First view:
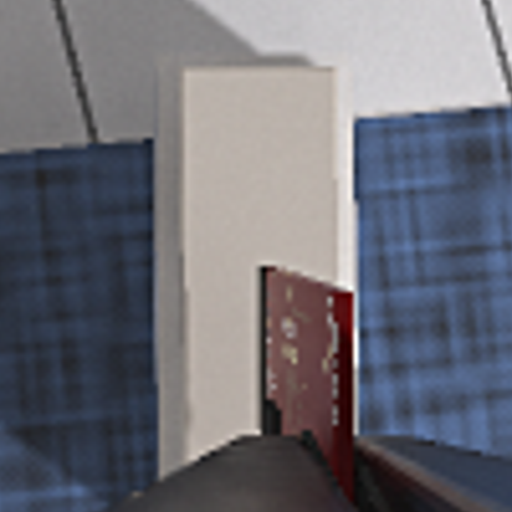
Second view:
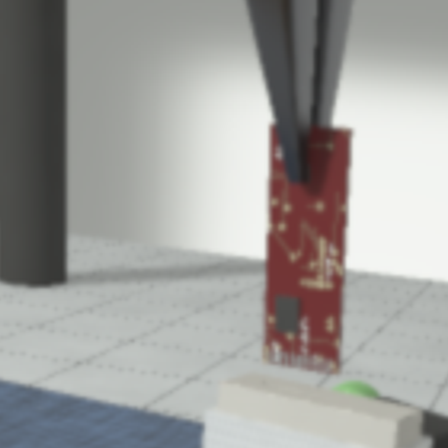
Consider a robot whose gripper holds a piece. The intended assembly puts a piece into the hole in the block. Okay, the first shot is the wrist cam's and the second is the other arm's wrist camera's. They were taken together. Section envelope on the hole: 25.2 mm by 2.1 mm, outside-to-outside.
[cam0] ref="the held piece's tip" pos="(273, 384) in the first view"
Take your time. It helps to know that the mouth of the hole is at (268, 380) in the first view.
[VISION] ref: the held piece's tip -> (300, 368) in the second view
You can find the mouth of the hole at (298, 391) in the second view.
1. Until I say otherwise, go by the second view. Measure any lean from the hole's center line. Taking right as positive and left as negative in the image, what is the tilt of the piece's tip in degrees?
2°
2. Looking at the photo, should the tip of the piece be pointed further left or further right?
It should be pointed further left.
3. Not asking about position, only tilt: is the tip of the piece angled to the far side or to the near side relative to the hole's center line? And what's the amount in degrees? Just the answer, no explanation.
Near side, 1°
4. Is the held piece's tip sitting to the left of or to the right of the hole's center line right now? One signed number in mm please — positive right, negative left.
0.0
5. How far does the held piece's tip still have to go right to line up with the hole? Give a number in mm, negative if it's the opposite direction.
0.0
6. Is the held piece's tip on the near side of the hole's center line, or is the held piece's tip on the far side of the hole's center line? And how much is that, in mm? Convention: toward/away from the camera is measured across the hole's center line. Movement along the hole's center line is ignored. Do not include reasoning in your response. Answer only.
0.0 mm
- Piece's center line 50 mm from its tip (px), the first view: (320, 441)
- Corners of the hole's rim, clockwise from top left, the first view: (257, 266), (276, 266), (279, 496), (260, 496)
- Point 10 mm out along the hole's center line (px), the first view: (275, 385)
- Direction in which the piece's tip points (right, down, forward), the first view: [0.00, 0.08, 1.00]
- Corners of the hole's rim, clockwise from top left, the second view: (260, 383), (263, 382), (339, 399), (335, 400)
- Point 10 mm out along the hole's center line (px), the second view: (301, 357)
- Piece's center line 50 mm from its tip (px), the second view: (308, 187)
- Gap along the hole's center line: 6.8 mm
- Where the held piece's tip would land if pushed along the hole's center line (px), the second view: (299, 391)
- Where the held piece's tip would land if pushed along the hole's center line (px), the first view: (268, 380)
